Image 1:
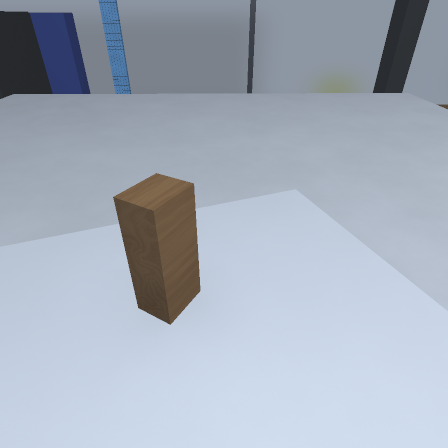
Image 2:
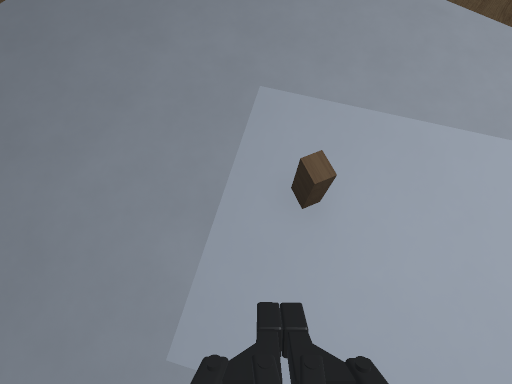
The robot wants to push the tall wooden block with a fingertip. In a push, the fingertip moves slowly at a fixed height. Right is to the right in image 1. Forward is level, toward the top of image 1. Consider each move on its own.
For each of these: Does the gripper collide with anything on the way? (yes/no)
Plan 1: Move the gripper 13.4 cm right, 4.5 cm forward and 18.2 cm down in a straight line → yes
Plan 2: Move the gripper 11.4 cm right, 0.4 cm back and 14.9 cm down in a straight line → no
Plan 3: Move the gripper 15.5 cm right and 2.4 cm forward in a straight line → no
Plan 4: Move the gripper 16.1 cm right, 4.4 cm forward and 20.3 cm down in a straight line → yes
